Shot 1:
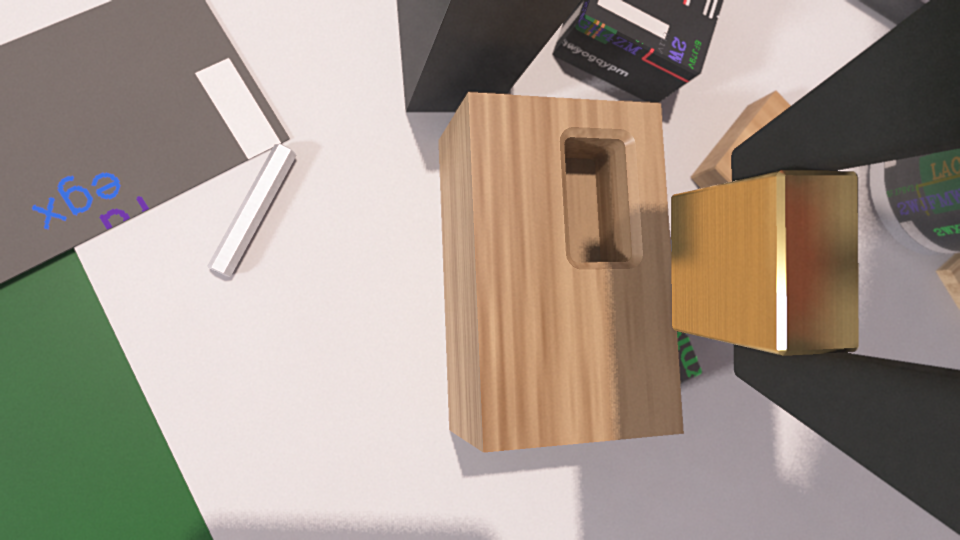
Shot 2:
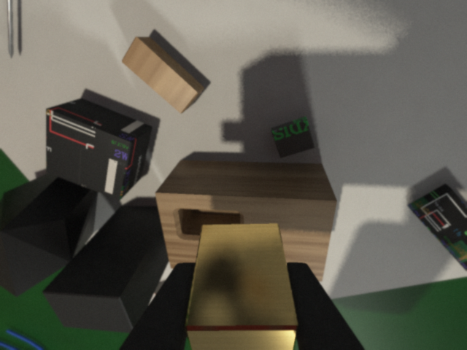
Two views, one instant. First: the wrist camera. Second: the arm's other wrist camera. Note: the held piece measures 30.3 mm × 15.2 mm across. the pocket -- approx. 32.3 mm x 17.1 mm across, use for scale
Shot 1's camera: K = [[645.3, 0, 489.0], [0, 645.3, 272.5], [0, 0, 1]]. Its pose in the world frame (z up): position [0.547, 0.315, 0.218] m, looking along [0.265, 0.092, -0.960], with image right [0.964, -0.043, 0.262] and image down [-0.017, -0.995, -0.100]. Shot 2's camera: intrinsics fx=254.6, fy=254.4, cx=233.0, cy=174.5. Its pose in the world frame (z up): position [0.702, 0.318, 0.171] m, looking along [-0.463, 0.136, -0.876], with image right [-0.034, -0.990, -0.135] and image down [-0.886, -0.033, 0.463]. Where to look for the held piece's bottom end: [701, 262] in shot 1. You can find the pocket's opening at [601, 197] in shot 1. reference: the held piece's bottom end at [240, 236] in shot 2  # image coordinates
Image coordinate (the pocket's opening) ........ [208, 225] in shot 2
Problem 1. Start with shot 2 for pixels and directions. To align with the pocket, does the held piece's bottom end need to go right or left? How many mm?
15.1 mm left
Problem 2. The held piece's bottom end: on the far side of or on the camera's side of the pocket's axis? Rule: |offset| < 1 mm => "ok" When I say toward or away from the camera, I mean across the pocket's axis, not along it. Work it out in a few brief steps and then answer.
Shot 2: leading end at [240, 236], pocket at [208, 225]
Shot 1: leading end at [701, 262], pocket at [601, 197]
Let g be the gap along the axis, d the offset away from shot 2's camera, and s the offset to the right in shot 2
s ≈ 15.1 mm
In shot 2 it looks -0.1 mm out along the axis: 0.66 g + 0.75 d - 0.06 s = -0.1
In shot 1 it looks 13.5 mm out along the axis: 0.47 g - 0.68 d - 0.56 s = 13.5
Solving: g = 21.2 mm, d = -17.6 mm
So: Camera's side
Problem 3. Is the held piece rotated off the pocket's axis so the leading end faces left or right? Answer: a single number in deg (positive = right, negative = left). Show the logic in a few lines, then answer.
Leading end at [240, 236]
30 mm back along its center line: [241, 308]
If it were straight, that would be at [229, 303]
The difference has a component of 13.3 px right
At about 3.28 px/mm, that's 13.3 / 3.28 = 4.1 mm
Its back end leans asin(4.1 / 30) = 8° that way, so its leading end points left
So: -8
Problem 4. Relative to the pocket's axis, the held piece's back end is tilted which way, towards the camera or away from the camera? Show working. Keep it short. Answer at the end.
If it were straight, the held piece would be seen about 42° from end-on
It's seen about 46° from end-on
Its back end leans 46 - 42 = 4° away from the camera, so its leading end points towards the camera
So: Away
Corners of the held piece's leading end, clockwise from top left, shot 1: [672, 198], [727, 198], [729, 324], [674, 326]
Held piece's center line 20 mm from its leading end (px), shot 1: [752, 262]
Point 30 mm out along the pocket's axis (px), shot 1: [663, 167]
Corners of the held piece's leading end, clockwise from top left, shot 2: [203, 225], [276, 223], [275, 247], [207, 248]
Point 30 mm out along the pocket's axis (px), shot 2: [192, 272]
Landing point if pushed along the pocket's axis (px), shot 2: [245, 206]
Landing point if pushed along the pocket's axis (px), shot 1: [653, 271]
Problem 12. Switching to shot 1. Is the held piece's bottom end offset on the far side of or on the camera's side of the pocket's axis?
Far side
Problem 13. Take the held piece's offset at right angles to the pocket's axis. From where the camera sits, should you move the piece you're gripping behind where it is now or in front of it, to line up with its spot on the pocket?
In front
